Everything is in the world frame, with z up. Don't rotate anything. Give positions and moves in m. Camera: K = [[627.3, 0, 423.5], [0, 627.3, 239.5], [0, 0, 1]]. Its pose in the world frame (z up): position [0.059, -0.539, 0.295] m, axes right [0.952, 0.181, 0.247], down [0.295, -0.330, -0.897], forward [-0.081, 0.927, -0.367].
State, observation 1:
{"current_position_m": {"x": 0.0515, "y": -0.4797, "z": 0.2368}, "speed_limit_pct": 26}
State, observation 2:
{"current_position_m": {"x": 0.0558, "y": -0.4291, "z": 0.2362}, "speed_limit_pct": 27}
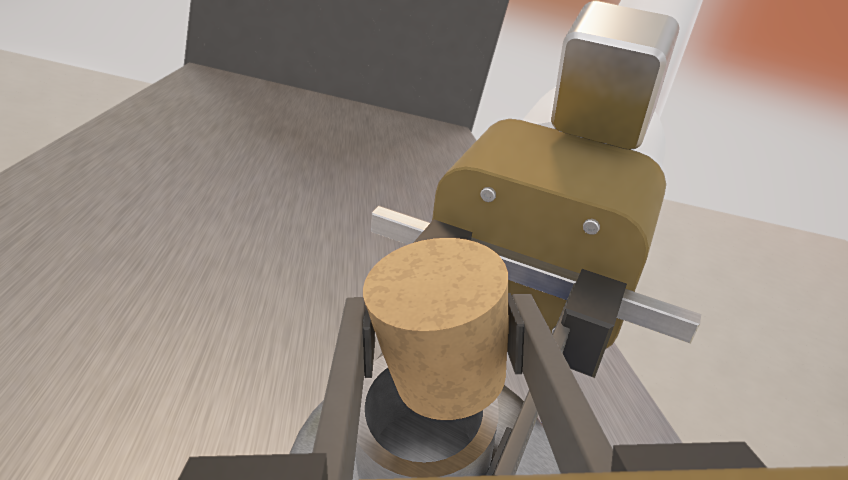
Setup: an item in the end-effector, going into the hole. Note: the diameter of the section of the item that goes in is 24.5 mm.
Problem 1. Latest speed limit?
27%

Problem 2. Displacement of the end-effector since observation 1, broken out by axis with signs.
{"x": 0.0043, "y": 0.0506, "z": -0.0006}

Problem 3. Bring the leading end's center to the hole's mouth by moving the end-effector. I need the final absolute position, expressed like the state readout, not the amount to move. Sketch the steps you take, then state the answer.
Now at {"x": 0.0558, "y": -0.4291, "z": 0.2362}
Move by {"x": -0.0034, "y": 0.0043, "z": -0.0120}
x: 0.0558 - 0.0034 = 0.0524
y: -0.4291 + 0.0043 = -0.4248
z: 0.2362 - 0.0120 = 0.2242
Final answer: {"x": 0.0524, "y": -0.4248, "z": 0.2242}

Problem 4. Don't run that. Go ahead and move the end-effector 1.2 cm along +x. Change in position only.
{"x": 0.0120, "y": 0.0000, "z": 0.0000}
